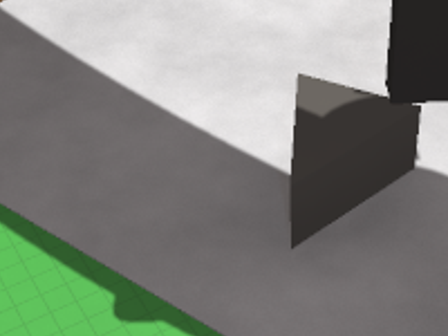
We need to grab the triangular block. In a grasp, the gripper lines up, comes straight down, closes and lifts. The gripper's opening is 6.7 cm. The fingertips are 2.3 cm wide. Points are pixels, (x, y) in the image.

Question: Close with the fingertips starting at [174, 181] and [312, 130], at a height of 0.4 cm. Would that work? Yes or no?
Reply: No
